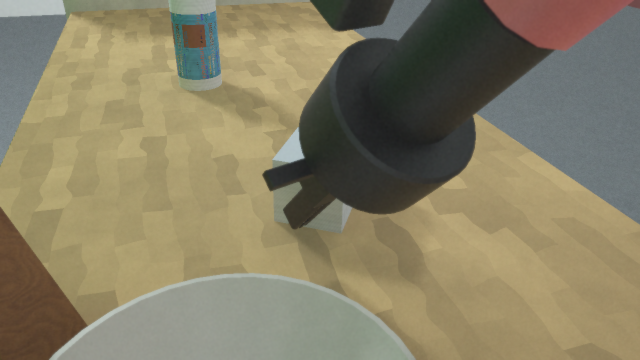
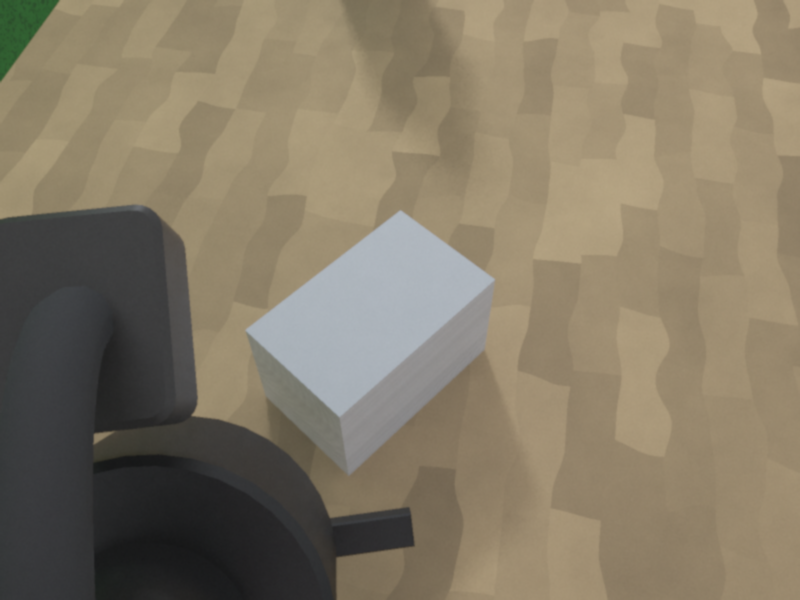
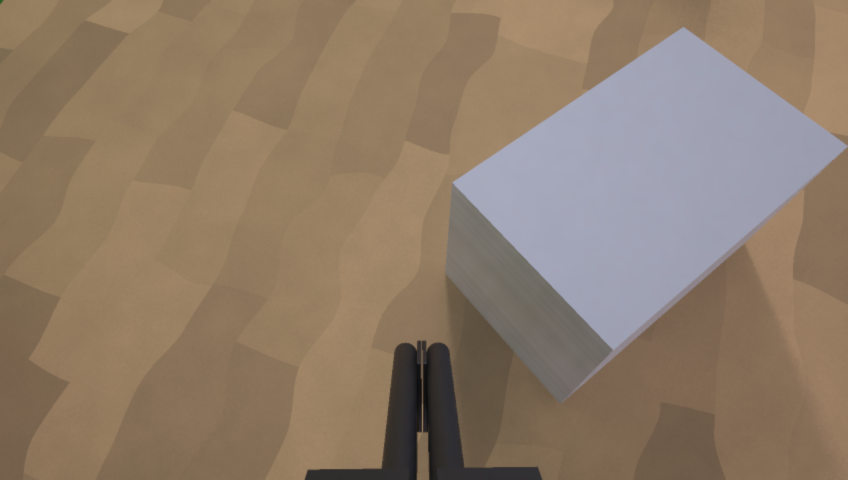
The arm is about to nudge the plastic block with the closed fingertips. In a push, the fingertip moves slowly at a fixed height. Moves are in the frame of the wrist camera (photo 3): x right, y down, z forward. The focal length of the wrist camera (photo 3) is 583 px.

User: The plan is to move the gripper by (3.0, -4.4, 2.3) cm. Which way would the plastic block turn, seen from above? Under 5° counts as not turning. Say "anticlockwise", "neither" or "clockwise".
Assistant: clockwise

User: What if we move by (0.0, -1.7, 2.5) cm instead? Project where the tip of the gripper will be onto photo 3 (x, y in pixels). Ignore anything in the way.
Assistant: (422, 296)

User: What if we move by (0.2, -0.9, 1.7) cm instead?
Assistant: (430, 327)

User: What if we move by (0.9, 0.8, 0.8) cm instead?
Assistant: (454, 394)

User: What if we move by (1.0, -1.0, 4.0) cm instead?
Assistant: (452, 315)

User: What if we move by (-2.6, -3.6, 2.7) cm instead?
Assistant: (337, 236)

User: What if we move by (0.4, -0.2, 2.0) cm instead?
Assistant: (437, 351)
